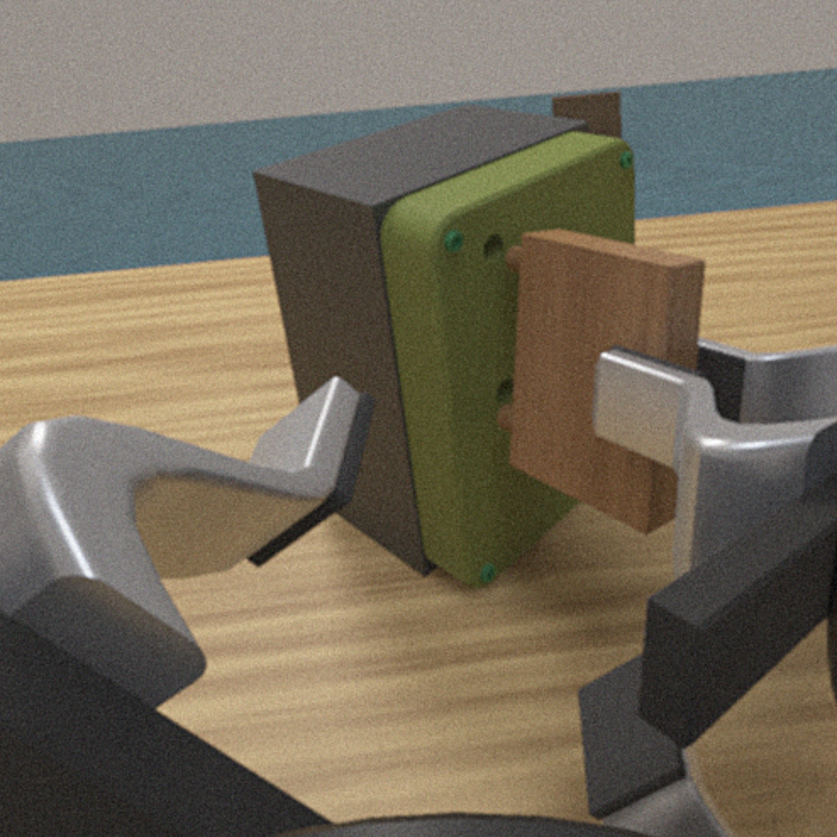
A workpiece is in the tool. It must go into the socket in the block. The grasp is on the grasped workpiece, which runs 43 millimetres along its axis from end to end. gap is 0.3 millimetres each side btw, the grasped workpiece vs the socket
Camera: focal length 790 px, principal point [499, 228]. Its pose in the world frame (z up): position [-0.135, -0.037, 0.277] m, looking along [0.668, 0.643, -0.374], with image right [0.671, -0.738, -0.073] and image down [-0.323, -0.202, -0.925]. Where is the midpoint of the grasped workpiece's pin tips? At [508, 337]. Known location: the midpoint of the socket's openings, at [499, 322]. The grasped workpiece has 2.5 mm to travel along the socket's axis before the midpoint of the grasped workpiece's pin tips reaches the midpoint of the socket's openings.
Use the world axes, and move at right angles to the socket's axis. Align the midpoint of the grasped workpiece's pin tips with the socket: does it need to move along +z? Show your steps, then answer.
Move toward the bottom of the picture ≈ -2.3 mm, along [-0.62, 0.00, -0.79]
Move to the far side ≈ -1.7 mm, along [0.79, 0.00, -0.62]
z: -2.3 × -0.79 + -1.7 × -0.62 = 2.9 mm
Answer: yes
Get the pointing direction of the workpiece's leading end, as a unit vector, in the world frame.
[0.06, 1.00, -0.07]
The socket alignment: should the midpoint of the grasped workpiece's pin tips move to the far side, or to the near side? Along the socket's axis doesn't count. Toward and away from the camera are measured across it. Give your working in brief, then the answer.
Leading end at [508, 337], socket at [499, 322]
Gap along the axis ≈ 2.5 mm
Pushed straight in, it lands at [500, 334]
Its miss has a component of 4.9 px to the far side
Scale that way ≈ 2.82 px/mm
Offset = 4.9 / 2.82 = 1.7 mm
Answer: near side
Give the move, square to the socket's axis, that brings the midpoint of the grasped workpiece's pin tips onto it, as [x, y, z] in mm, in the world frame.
[0.1, 0.0, 2.9]
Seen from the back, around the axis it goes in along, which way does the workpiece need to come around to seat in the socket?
Counterclockwise
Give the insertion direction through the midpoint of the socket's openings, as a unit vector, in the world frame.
[0.00, 1.00, 0.00]
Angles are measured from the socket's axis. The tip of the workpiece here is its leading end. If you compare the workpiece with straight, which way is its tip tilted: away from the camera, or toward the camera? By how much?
Away from the camera, 5 degrees
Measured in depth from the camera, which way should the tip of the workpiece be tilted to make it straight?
Toward the camera
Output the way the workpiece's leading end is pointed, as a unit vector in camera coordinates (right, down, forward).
[-0.69, -0.15, 0.71]
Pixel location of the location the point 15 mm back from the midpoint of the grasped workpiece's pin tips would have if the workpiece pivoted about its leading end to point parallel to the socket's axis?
[563, 359]
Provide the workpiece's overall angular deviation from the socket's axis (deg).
6
